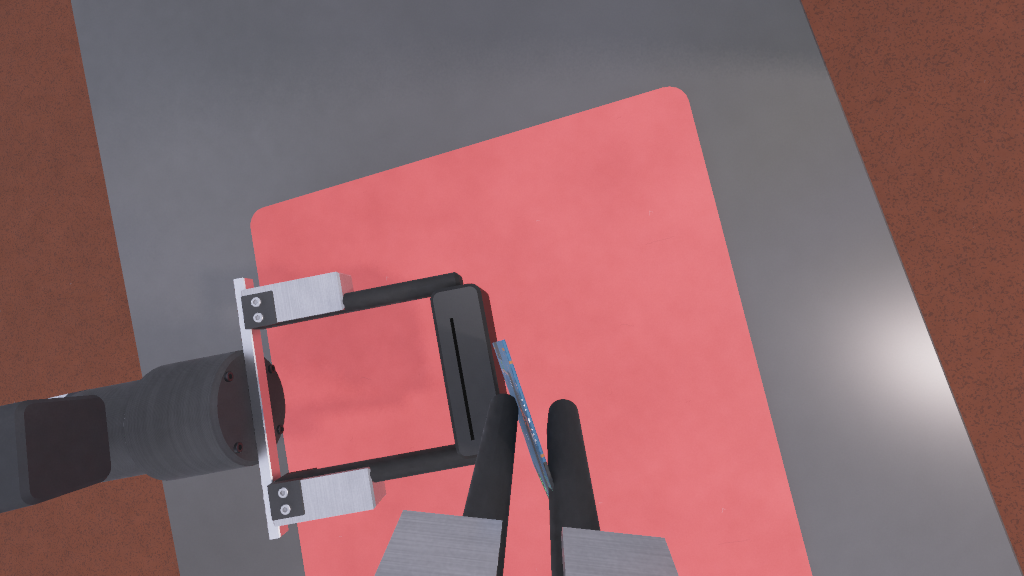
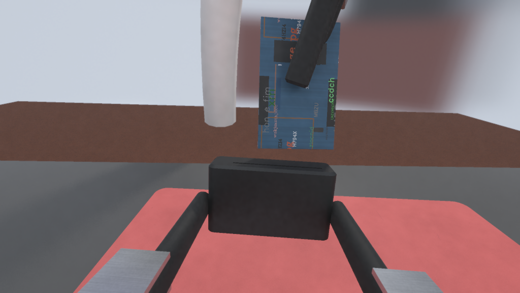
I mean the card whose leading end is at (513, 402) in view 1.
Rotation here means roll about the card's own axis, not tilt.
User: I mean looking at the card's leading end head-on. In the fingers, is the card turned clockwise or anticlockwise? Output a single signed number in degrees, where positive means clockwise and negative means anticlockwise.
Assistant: +24
